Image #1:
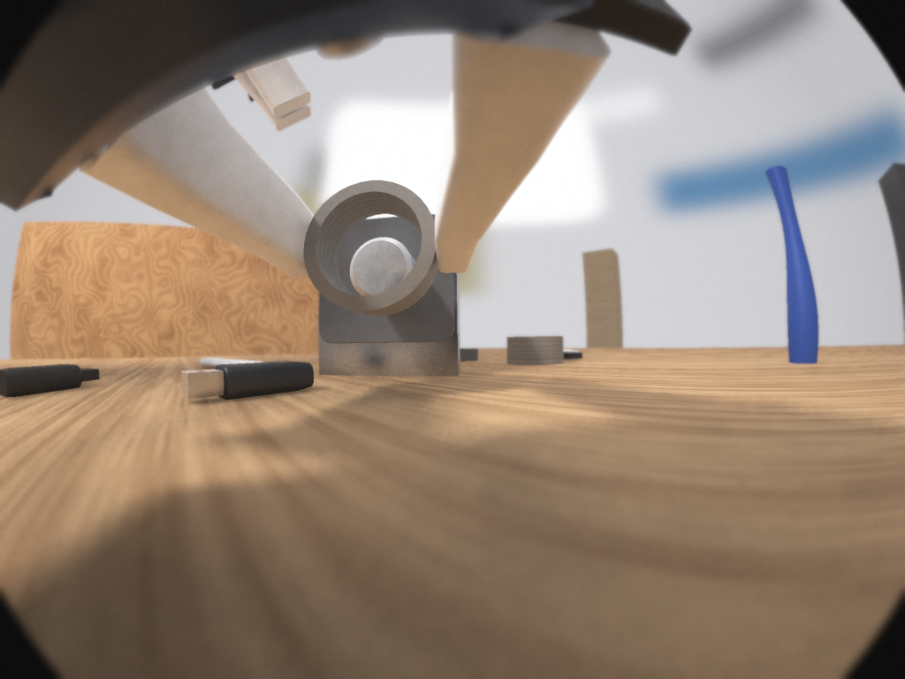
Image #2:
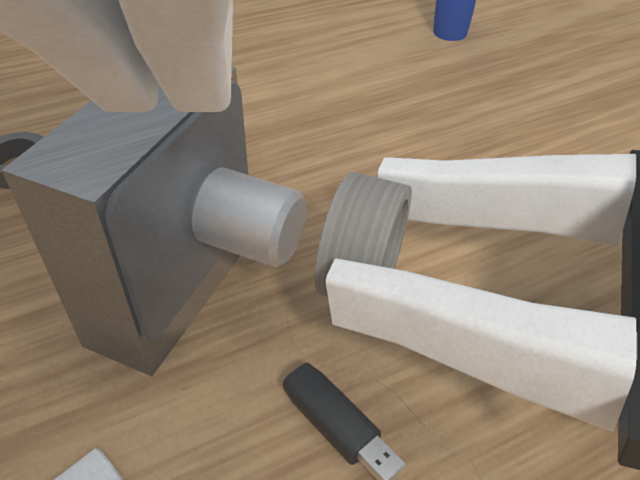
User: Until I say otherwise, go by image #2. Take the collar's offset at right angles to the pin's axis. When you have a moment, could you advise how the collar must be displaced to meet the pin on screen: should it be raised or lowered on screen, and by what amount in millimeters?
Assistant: Lowered, 3.5 mm
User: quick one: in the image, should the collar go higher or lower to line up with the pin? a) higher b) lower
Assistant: b
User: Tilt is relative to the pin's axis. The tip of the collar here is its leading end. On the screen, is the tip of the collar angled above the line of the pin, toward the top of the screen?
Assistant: No
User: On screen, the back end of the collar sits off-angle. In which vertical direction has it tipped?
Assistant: Up
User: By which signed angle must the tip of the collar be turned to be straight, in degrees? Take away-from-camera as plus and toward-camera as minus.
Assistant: +2°
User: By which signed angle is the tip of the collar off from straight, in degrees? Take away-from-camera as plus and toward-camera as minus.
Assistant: -2°
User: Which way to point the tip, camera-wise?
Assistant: Away from the camera.
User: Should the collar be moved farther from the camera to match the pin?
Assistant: No
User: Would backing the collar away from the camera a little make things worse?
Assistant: Yes
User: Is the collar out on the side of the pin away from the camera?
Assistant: Yes
